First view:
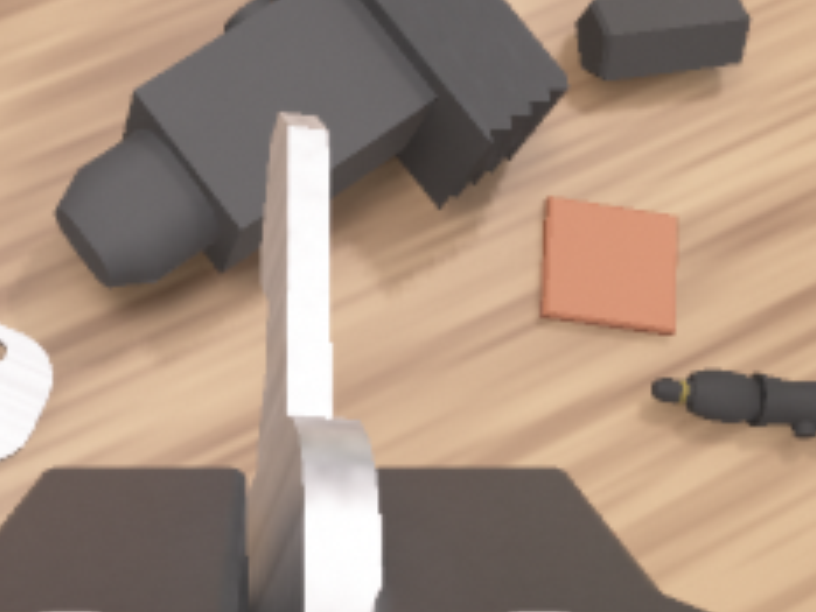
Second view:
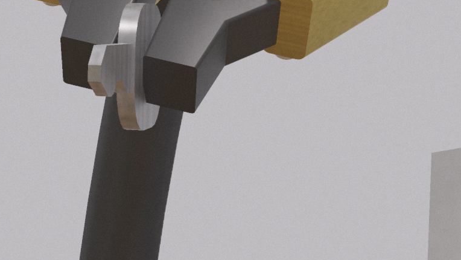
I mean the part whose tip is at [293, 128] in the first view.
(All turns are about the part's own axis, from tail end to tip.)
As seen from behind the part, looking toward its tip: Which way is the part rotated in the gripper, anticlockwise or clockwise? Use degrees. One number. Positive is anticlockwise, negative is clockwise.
-11.0
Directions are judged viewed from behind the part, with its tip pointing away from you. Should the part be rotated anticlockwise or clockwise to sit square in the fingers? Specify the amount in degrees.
Anticlockwise, 11.0°
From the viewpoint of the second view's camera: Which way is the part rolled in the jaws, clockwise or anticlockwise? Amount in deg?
Anticlockwise, 11.0°
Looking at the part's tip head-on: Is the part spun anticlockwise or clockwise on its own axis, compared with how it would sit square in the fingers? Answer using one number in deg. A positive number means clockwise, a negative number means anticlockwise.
-11.0
